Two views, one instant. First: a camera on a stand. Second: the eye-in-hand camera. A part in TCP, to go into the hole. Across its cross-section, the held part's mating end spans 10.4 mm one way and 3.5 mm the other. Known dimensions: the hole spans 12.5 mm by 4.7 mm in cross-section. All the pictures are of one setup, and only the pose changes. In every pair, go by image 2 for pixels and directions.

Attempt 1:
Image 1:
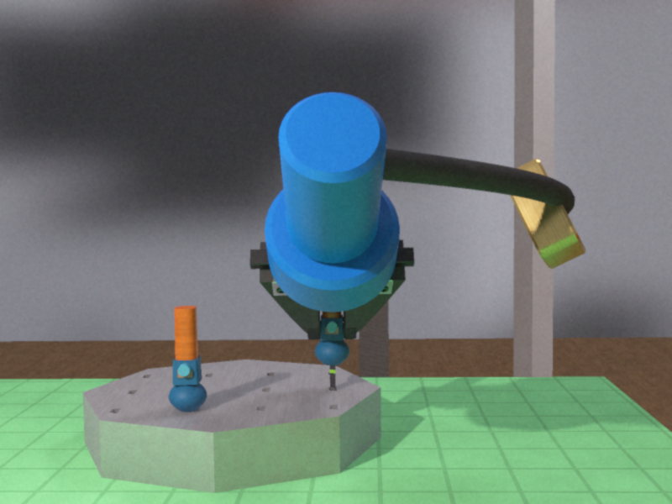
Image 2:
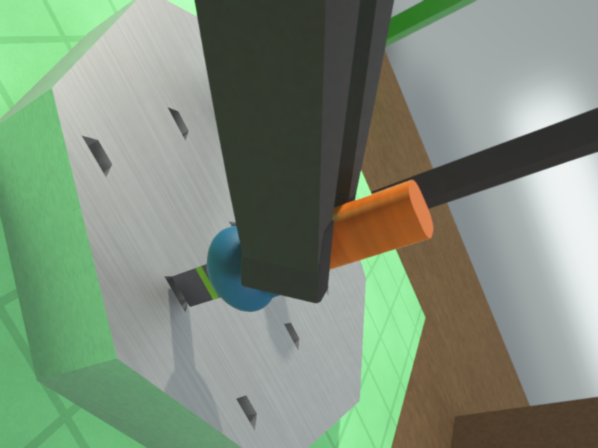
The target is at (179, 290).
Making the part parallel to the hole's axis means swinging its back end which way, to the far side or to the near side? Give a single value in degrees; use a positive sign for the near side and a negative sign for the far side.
0
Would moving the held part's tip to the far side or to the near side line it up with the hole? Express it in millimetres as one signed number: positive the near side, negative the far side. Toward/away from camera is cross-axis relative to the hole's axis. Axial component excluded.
0.0
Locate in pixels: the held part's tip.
(183, 289)
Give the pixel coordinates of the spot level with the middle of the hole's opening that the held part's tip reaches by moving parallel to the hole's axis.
(179, 290)
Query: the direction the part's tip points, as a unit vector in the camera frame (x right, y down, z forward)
[-0.84, 0.30, 0.45]

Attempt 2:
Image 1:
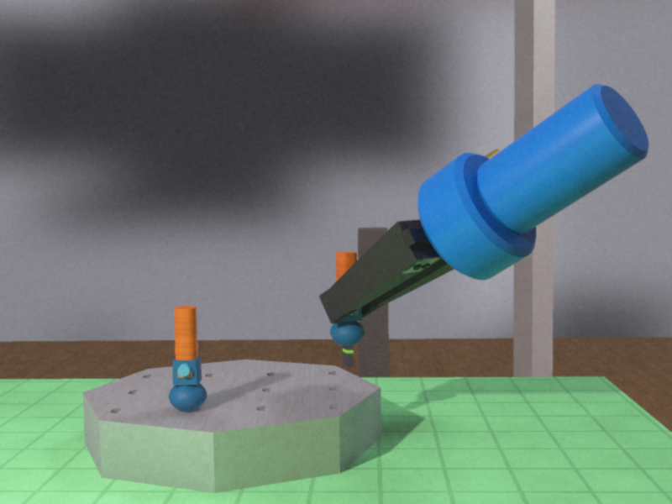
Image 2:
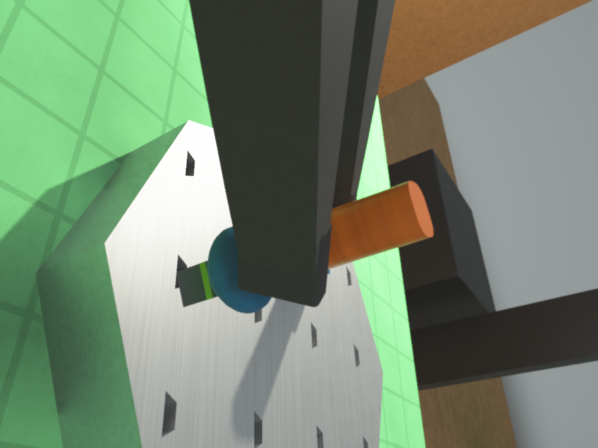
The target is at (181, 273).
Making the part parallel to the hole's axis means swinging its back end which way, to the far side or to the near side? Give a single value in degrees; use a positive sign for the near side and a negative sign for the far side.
0
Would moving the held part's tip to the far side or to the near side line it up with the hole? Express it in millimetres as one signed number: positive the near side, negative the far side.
-14.6
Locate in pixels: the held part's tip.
(183, 289)
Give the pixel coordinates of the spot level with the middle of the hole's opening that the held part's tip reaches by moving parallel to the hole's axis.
(155, 298)
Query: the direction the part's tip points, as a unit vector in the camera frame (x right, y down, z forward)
[-0.84, 0.30, 0.45]
